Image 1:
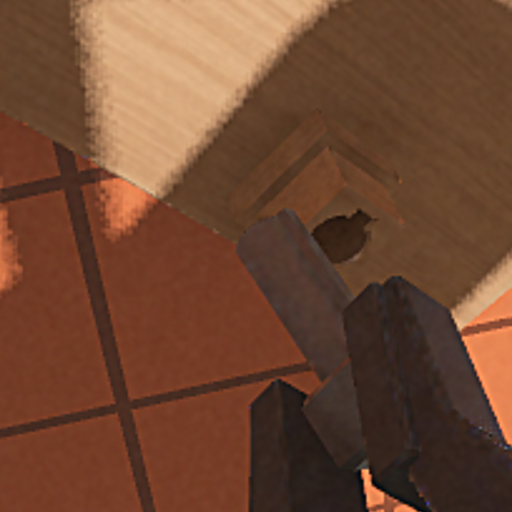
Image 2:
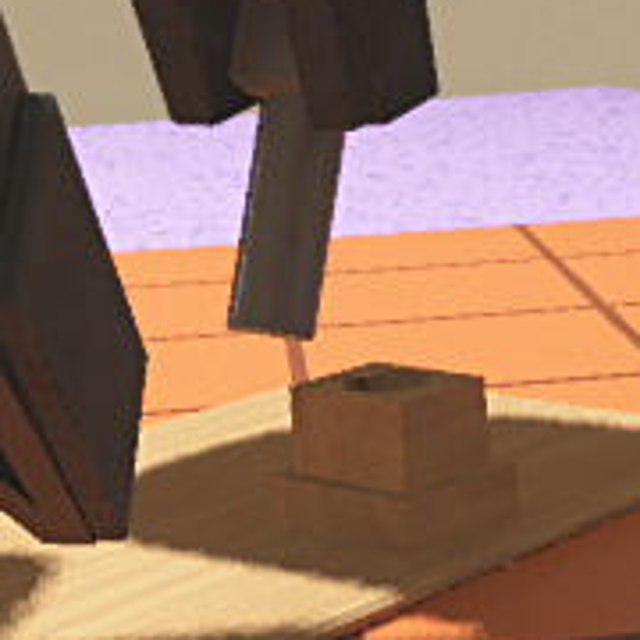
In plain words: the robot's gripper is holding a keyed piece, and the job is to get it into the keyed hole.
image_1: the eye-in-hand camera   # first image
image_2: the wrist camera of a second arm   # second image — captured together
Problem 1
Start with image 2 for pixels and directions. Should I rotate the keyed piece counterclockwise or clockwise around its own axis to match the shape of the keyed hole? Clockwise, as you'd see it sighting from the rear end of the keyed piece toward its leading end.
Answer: Clockwise
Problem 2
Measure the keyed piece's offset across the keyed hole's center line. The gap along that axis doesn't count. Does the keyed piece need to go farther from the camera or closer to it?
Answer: Farther from the camera, by 13 mm.
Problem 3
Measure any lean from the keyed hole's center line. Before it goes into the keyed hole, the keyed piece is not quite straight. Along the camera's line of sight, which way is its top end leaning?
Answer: Away from the camera
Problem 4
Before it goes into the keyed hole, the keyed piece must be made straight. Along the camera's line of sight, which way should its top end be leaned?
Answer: Toward the camera
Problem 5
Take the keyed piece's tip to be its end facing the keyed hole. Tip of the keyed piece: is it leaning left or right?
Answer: Left.
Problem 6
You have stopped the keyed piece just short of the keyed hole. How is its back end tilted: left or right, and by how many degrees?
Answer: Right, 13°
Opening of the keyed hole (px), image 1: [338, 242]
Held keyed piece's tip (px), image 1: [262, 236]
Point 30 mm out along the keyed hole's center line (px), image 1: [407, 399]
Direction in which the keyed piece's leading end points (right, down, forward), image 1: [-0.47, -0.78, 0.42]
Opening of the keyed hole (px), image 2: [386, 381]
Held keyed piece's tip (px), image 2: [273, 334]
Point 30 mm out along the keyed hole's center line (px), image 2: [366, 84]
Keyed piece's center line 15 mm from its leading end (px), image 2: [297, 178]
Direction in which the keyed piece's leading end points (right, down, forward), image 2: [-0.15, 0.99, -0.04]
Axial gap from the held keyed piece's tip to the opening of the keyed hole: 8 mm
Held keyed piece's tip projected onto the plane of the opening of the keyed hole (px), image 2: [280, 418]
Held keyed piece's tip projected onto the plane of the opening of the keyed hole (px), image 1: [247, 197]
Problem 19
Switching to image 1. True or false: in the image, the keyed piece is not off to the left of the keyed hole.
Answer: False
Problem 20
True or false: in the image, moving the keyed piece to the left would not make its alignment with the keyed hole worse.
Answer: False
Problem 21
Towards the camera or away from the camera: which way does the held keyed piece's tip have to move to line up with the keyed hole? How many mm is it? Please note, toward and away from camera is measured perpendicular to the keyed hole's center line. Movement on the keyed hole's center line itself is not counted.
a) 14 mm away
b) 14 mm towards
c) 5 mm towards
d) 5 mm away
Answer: a
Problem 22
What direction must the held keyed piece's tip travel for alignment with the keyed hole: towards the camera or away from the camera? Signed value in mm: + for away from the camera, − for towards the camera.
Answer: 14
